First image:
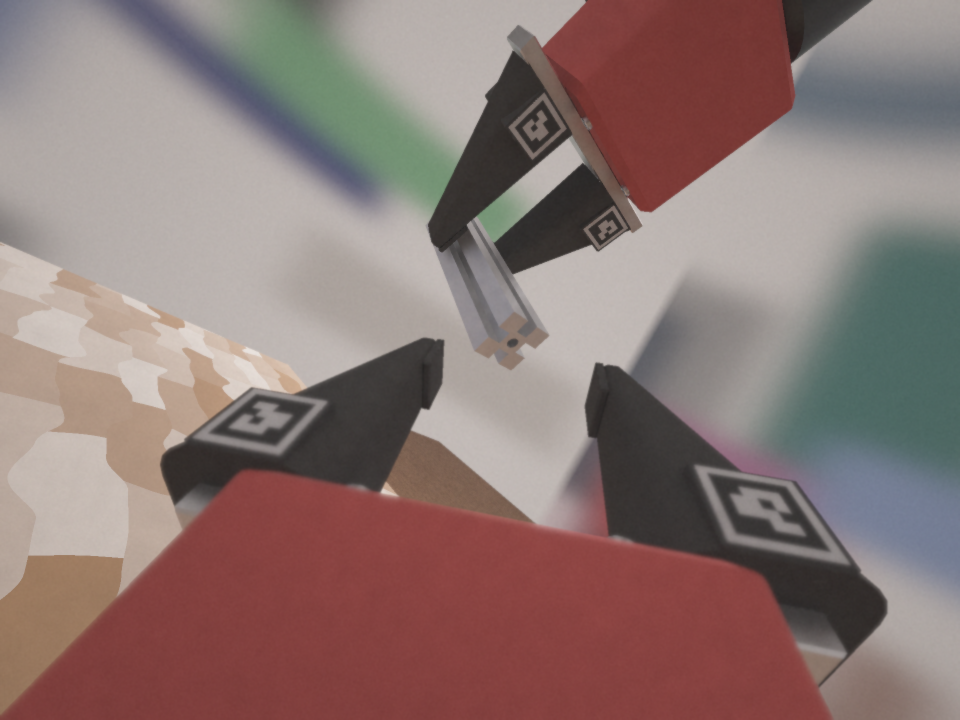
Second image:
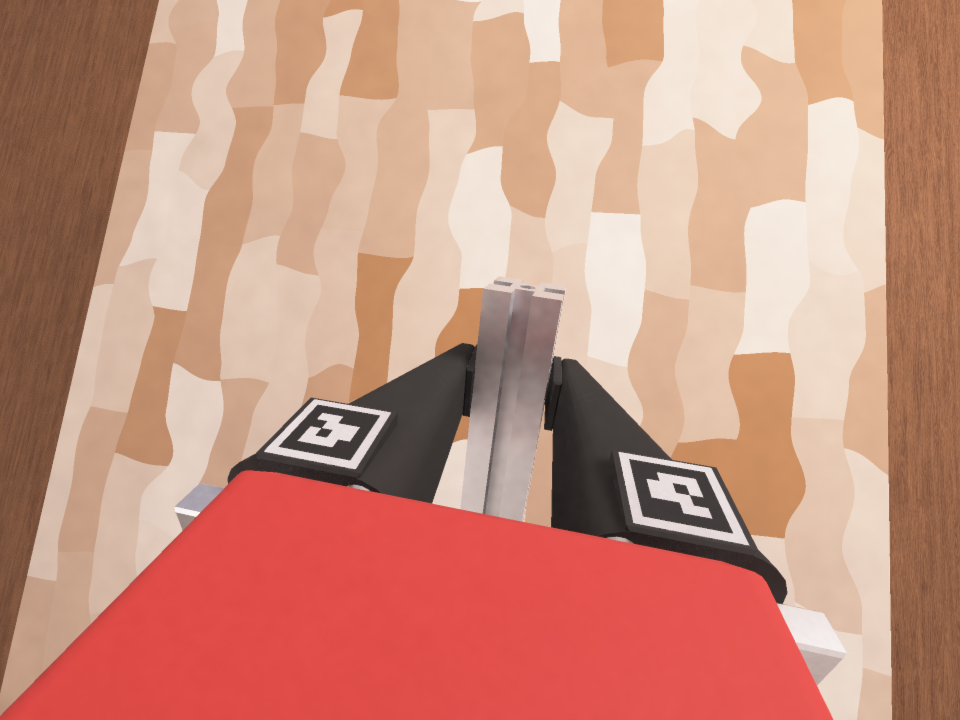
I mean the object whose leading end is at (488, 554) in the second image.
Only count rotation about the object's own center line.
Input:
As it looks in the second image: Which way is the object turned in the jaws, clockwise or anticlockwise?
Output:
clockwise
